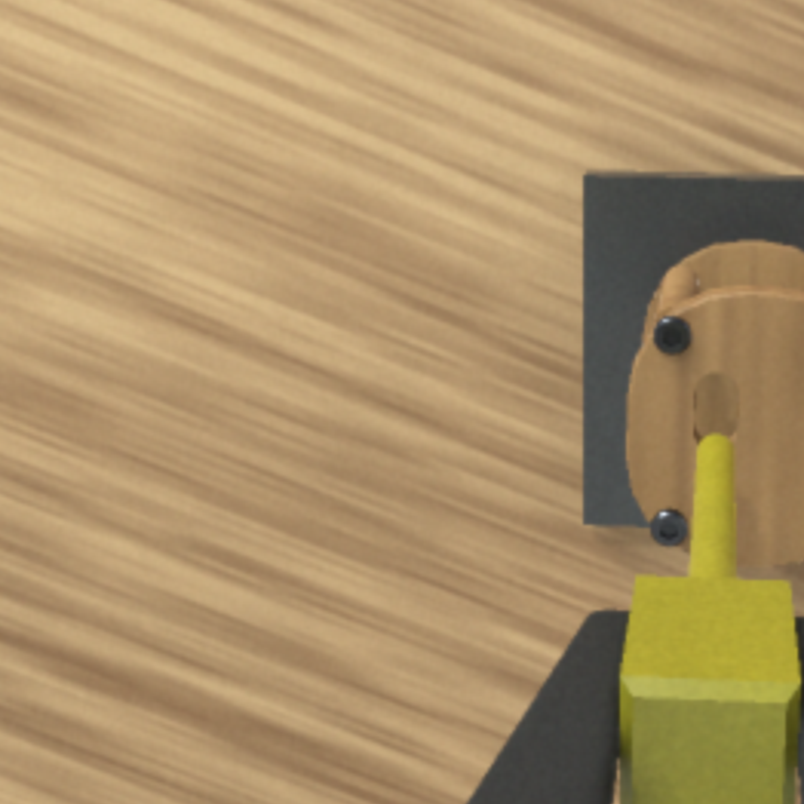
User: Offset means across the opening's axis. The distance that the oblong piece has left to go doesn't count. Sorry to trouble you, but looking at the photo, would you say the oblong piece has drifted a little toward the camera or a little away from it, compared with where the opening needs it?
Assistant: away
